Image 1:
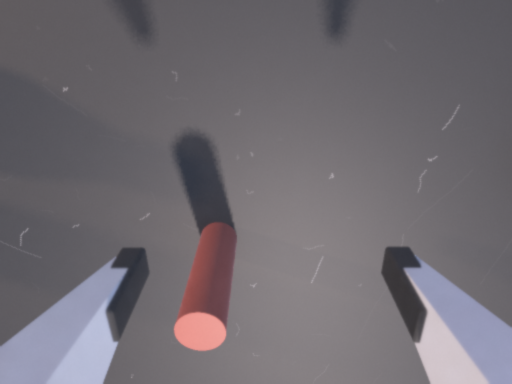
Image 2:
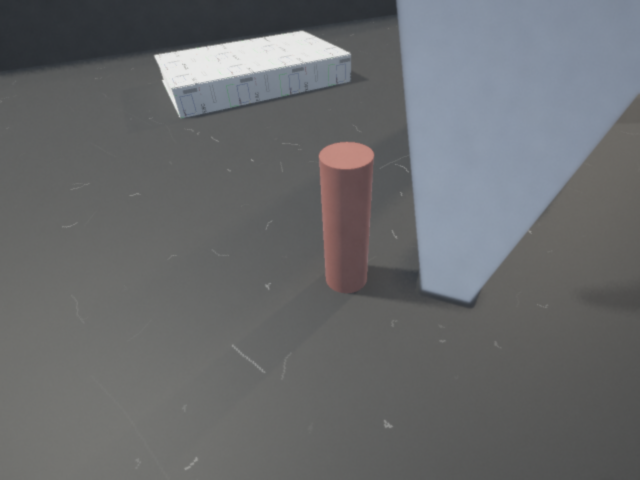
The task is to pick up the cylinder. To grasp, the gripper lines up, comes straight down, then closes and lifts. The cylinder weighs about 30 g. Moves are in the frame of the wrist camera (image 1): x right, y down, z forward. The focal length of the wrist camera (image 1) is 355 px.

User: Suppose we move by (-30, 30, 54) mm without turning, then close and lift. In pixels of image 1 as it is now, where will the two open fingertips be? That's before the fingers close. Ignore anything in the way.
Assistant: (121, 299) and (284, 299)

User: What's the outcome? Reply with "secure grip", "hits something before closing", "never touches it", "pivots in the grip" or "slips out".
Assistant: secure grip

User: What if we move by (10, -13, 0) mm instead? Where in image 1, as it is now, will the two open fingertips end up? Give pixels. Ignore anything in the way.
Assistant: (176, 224) and (411, 223)

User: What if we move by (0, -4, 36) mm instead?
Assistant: (172, 236) and (353, 235)

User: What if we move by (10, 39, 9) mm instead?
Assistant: (182, 359) and (402, 360)

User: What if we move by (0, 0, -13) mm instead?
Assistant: (135, 268) and (397, 268)

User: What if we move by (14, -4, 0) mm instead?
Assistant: (188, 249) and (423, 248)

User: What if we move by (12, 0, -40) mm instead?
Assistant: (146, 293) and (494, 293)

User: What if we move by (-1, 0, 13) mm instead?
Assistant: (154, 254) and (367, 254)
